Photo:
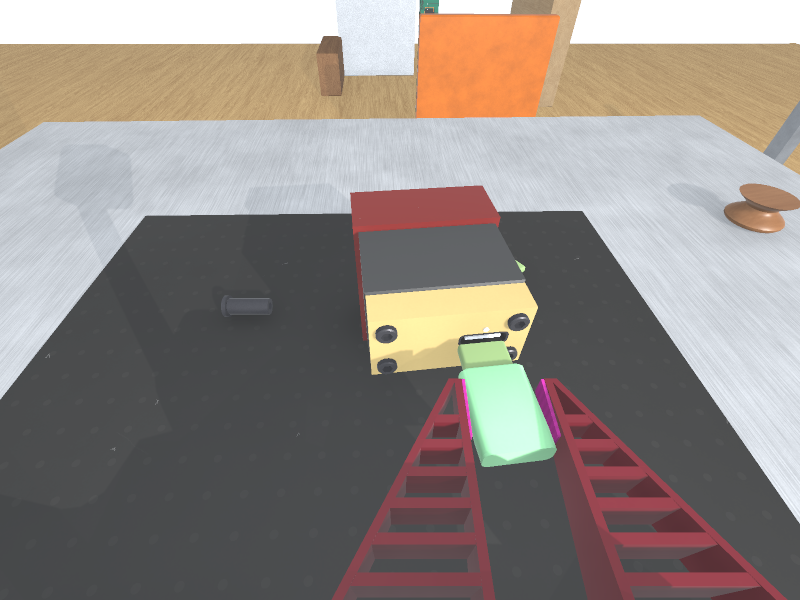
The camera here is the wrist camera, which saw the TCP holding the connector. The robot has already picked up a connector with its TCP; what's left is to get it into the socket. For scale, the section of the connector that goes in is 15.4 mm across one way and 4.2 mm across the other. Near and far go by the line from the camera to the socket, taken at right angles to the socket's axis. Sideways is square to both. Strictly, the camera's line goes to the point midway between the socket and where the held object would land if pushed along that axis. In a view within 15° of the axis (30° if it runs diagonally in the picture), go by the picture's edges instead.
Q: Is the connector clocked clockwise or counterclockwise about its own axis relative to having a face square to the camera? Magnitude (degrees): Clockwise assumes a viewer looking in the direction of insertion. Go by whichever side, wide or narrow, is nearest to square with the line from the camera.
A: 20° clockwise

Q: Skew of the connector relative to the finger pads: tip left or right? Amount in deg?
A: 7° left

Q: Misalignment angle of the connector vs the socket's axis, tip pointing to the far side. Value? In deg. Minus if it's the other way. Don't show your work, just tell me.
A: 1

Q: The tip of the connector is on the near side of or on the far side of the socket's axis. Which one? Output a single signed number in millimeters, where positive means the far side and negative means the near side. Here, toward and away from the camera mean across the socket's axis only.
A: -2.8

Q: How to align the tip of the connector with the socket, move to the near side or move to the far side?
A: Far side

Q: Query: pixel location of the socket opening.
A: (483, 338)

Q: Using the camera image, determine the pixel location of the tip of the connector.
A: (480, 346)

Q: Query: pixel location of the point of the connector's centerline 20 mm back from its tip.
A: (499, 399)

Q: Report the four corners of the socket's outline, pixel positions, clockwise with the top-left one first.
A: (461, 336), (507, 332), (504, 341), (459, 345)

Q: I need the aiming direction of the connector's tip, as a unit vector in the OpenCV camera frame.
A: [-0.12, -0.69, 0.71]

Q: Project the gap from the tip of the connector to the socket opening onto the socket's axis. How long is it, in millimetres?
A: 4.4 mm

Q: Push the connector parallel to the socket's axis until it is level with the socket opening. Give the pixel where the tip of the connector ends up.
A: (476, 335)

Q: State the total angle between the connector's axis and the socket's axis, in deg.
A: 1
